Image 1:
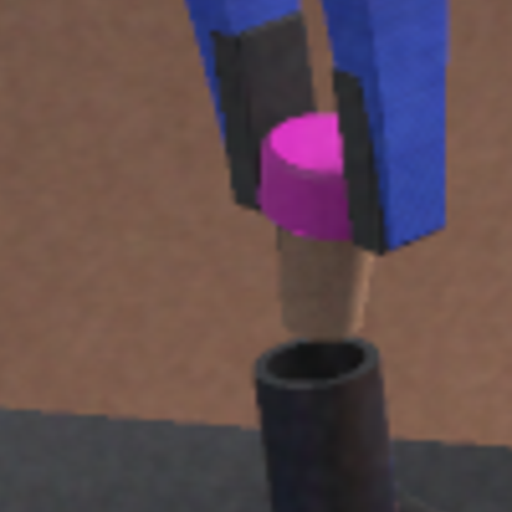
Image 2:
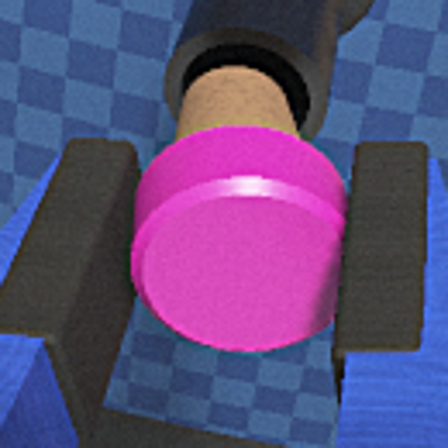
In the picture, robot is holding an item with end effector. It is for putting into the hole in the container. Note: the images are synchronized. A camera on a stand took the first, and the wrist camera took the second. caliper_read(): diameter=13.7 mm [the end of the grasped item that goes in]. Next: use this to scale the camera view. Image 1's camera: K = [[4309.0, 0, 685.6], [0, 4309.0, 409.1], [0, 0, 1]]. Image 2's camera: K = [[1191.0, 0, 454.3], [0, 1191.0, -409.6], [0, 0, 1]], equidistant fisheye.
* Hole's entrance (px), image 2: (244, 97)
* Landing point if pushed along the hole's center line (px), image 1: (325, 357)

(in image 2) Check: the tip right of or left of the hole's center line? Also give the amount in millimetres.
0.6 mm left

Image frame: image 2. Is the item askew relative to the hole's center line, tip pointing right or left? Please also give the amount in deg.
9 degrees left

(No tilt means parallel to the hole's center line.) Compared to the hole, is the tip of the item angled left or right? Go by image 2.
Left.
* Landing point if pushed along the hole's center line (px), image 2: (242, 84)
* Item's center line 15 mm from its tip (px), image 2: (240, 192)

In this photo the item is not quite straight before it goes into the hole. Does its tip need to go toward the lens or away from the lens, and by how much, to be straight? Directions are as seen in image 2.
Toward the lens, 8°

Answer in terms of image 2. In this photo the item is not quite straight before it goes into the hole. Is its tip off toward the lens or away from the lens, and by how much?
Away from the lens, 8°
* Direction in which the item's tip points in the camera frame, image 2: [-0.20, -0.09, 0.98]
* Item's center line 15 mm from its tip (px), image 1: (327, 226)
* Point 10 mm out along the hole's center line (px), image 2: (230, 151)
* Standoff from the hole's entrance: 5.4 mm
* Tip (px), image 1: (320, 321)
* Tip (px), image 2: (235, 112)
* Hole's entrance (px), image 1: (316, 361)
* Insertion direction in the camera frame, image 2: [-0.01, -0.17, 0.98]

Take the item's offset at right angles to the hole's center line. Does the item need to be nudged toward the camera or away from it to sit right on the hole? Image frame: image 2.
Away from it

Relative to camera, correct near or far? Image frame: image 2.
Far
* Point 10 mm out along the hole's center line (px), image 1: (307, 295)
